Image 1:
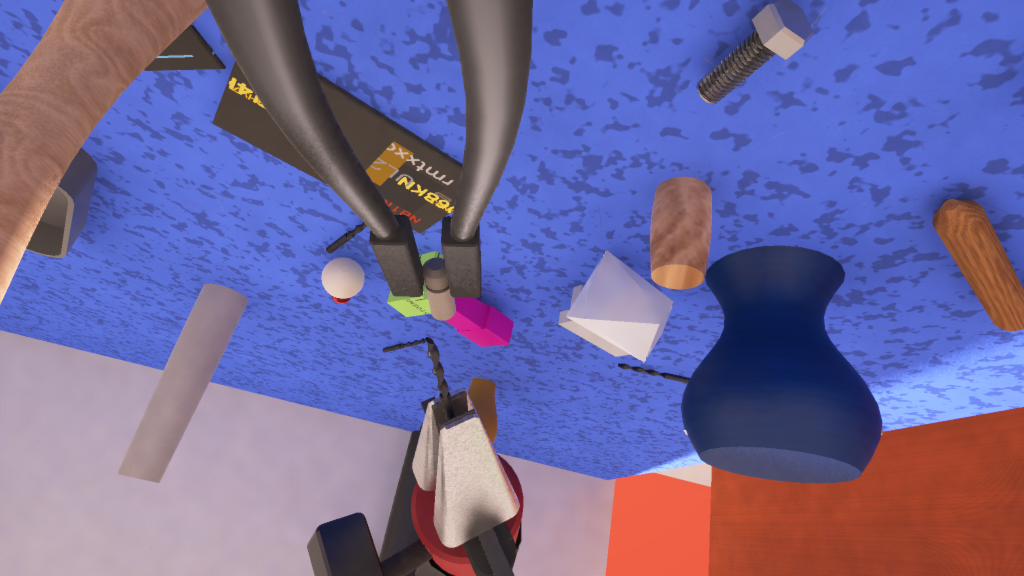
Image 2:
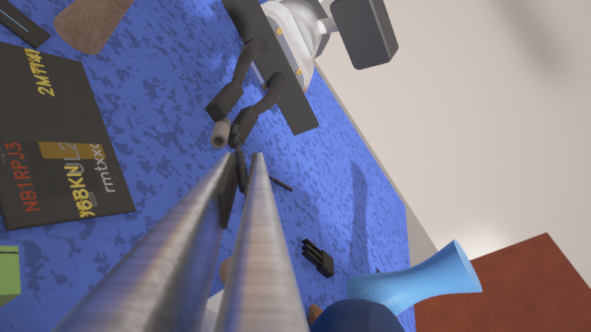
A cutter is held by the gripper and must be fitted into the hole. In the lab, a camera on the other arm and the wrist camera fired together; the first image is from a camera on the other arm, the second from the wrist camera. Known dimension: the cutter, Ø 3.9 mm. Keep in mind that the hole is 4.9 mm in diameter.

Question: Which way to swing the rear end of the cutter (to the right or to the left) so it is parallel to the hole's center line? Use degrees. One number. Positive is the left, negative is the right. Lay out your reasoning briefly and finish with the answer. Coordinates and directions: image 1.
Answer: Leading end at x=429, y=340
30 mm back along its center line: x=443, y=392
If it were straight, that would be at x=439, y=384
The difference has a component of 2.9 px to the right
At about 2.83 px/mm, that's 2.9 / 2.83 = 1.0 mm
Its rear end leans asin(1.0 / 30) = 2° that way, so its leading end points to the left
Answer: 2

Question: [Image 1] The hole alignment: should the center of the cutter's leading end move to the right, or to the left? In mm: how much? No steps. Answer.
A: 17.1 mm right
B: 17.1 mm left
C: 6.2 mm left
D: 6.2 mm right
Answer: D

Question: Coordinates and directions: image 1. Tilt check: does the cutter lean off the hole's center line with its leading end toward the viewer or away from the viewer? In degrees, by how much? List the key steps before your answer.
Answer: Leading end at x=429, y=340
30 mm back along its center line: x=443, y=392
If it were straight, that would be at x=439, y=384
The difference has a component of 9.8 px toward the viewer
At about 2.52 px/mm, that's 9.8 / 2.52 = 3.9 mm
Its rear end leans asin(3.9 / 30) = 7° that way, so its leading end points away from the viewer
Answer: Away, 7 degrees

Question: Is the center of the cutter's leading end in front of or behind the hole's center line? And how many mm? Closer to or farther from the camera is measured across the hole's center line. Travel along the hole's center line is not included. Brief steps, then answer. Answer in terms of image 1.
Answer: Image 1: leading end at x=429, y=340, hole at x=443, y=310
Image 2: leading end at x=234, y=125, hole at x=218, y=141
Let g be the gap along the axis, d the offset away from image 1's camera, and s the offset to the right in image 1
s ≈ -6.2 mm
In image 1 it looks 8.5 mm out along the axis: 0.57 g - 0.82 d - 0.02 s = 8.5
In image 2 it looks -9.3 mm out along the axis: 0.43 g + 0.48 d + 0.77 s = -9.3
Solving: g = 0.5 mm, d = -9.9 mm
Answer: In front, 9.9 mm

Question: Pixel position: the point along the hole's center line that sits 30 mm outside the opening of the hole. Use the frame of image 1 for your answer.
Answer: x=451, y=356

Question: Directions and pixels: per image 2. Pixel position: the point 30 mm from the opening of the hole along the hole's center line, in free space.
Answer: x=209, y=172

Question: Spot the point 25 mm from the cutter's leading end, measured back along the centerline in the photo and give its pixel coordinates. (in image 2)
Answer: x=238, y=148

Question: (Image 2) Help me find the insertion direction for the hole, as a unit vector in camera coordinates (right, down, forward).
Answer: [-0.07, -0.48, 0.88]

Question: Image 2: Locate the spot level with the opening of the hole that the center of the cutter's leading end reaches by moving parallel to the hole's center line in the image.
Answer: x=234, y=124

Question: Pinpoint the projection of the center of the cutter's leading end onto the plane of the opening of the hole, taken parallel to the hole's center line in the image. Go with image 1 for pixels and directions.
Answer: x=429, y=339

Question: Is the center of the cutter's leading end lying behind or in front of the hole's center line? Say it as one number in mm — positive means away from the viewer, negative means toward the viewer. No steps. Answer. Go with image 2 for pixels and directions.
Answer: -10.3

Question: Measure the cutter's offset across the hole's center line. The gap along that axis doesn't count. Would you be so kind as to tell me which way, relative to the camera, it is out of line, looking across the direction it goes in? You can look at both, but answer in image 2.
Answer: Toward the camera
